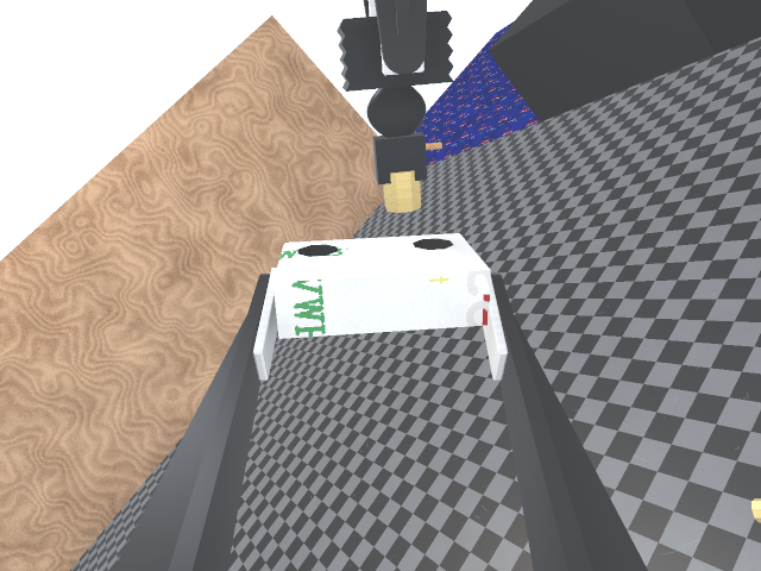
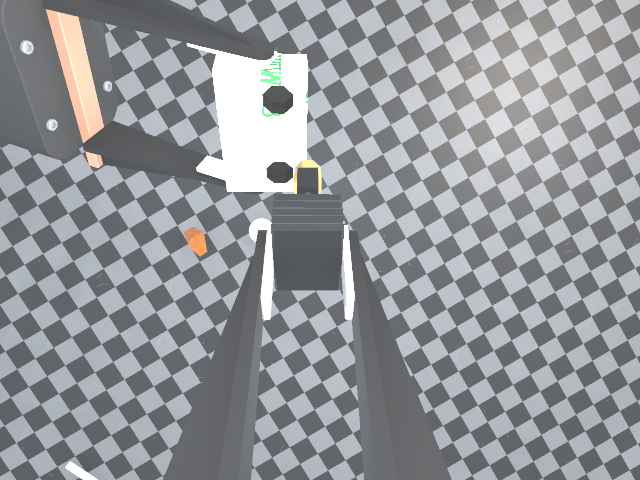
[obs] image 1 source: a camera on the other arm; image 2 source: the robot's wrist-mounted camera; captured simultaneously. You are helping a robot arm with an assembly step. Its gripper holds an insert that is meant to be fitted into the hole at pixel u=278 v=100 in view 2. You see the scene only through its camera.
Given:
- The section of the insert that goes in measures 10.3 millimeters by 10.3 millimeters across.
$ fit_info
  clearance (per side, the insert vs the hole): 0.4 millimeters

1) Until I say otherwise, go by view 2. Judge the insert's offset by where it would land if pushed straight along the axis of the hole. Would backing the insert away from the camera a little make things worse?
Yes
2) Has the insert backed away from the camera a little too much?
Yes
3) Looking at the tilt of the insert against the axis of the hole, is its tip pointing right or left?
right
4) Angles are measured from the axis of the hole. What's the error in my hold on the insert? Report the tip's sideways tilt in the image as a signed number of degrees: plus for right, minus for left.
1.8°
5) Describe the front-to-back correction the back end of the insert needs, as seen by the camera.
Leaning away from the camera
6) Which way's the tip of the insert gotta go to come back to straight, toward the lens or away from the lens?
Toward
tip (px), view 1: (402, 208)
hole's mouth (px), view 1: (317, 250)
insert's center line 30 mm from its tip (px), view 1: (396, 103)
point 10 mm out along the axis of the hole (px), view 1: (315, 215)
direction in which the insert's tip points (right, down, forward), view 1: [0.08, 0.92, 0.38]
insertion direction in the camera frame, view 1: [0.03, 0.94, 0.34]
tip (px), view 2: (307, 170)
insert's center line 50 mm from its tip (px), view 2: (307, 258)
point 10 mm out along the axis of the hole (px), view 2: (277, 114)
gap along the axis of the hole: 8 mm
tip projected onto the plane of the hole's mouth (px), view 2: (307, 158)
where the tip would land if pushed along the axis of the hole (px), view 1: (403, 235)
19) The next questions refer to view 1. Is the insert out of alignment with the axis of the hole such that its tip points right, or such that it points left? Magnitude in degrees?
right, 2.7°
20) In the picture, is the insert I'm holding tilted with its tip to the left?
No
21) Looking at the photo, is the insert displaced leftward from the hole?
No
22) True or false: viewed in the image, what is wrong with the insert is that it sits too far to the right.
True
